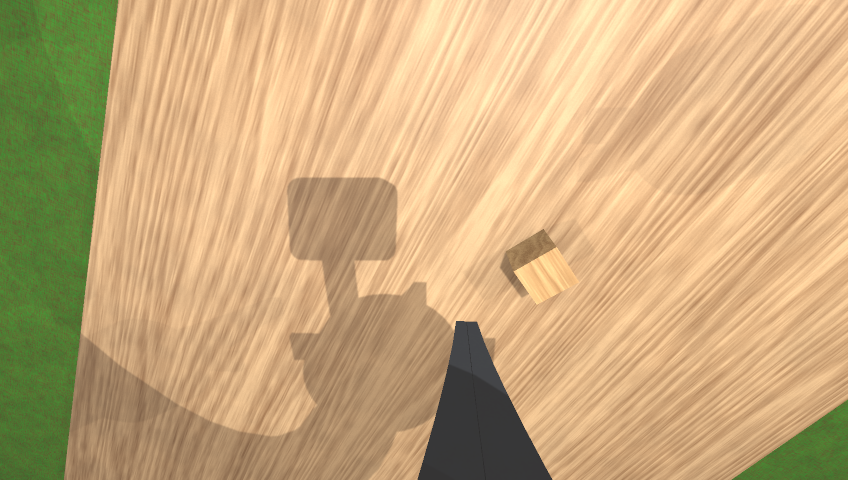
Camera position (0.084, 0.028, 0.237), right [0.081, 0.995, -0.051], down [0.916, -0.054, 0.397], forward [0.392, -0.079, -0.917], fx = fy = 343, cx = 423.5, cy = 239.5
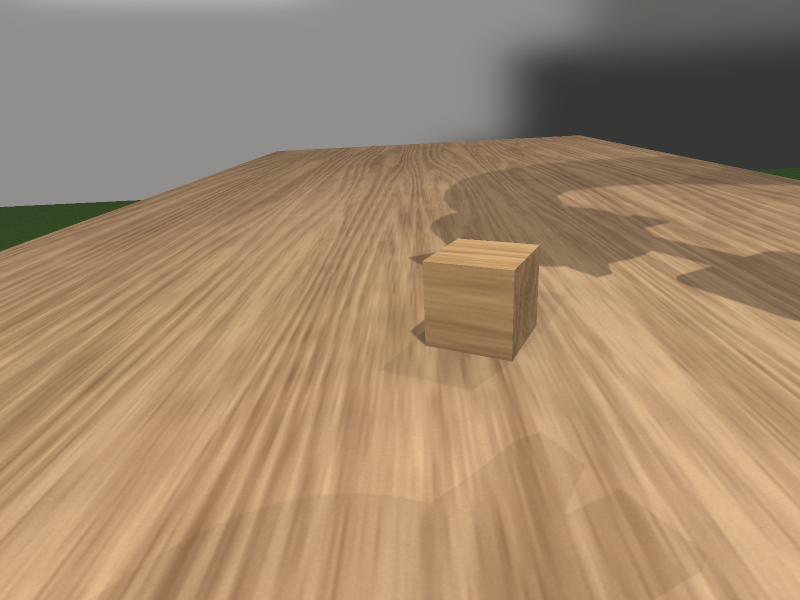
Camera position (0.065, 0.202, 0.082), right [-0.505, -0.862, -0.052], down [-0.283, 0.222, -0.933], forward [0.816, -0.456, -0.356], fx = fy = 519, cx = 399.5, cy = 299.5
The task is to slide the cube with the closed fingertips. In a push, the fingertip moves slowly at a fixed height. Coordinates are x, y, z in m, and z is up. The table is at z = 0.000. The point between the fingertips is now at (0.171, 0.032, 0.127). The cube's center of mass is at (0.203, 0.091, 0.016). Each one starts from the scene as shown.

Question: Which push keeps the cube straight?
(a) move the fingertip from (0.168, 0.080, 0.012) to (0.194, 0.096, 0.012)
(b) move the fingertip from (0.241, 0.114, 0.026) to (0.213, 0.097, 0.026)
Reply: (b)
